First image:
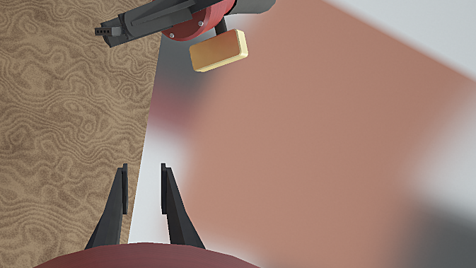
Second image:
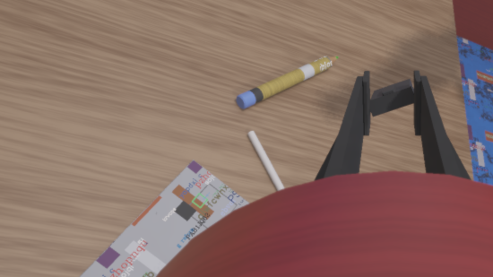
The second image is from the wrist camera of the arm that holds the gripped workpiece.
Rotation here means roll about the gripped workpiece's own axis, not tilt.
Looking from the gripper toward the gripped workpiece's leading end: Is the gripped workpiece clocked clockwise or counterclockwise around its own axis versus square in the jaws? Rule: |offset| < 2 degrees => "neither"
Counterclockwise
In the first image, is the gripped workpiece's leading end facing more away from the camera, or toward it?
Toward
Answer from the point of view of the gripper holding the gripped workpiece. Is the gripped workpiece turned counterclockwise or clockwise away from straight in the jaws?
Counterclockwise
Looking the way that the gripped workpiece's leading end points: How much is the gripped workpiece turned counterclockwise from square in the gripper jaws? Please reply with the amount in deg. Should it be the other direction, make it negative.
+19
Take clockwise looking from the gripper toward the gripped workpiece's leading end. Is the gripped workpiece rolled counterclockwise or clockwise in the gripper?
Counterclockwise
